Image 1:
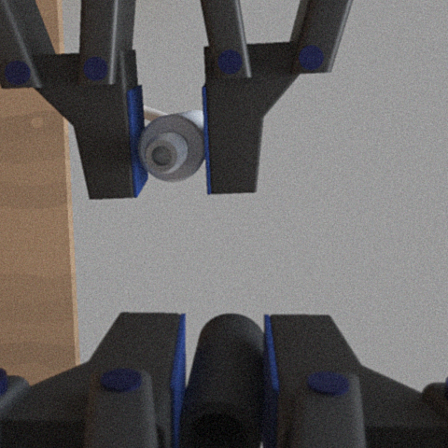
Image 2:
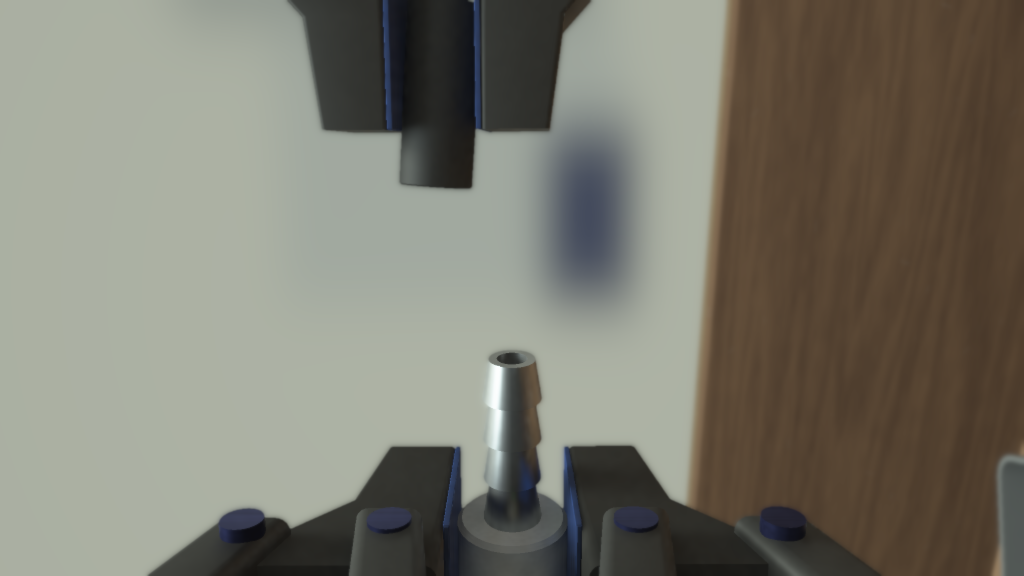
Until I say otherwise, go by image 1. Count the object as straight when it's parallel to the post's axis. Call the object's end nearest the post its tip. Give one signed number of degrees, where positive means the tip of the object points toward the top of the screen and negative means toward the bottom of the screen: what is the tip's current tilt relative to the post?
9

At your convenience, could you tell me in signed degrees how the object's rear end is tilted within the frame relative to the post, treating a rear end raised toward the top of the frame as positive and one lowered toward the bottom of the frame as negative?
-9°

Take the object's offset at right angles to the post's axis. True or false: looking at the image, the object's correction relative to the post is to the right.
False

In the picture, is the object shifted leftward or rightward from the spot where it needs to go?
It's shifted rightward.

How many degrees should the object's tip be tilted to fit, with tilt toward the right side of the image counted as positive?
-4°

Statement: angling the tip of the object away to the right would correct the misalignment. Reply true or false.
false

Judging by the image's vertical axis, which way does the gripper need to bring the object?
Up

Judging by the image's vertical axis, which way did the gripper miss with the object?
Down

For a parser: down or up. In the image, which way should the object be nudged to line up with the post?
up
